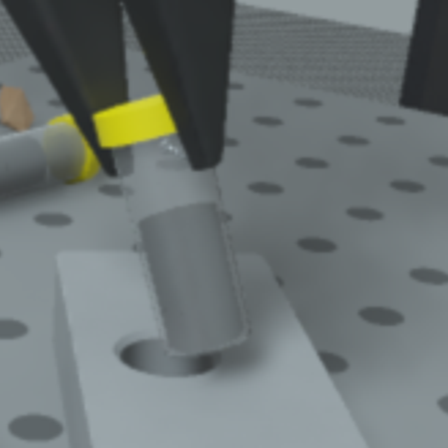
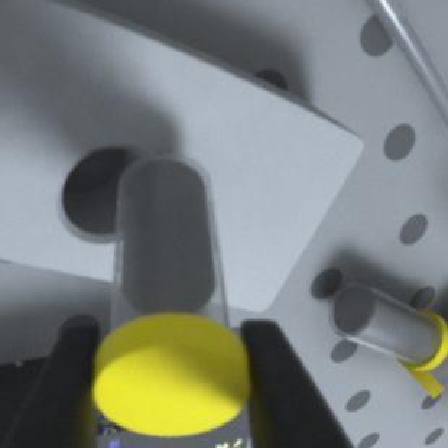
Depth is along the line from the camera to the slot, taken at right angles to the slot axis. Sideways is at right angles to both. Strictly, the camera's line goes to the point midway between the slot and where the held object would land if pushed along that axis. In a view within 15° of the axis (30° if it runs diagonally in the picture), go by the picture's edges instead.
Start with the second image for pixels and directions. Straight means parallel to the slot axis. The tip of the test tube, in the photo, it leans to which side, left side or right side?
right

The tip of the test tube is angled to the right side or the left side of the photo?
It is angled to the right side.

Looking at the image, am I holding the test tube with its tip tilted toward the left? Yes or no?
No

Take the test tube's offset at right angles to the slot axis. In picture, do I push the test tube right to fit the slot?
No

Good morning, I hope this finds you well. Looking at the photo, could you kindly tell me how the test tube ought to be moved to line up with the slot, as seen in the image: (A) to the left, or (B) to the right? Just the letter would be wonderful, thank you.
A
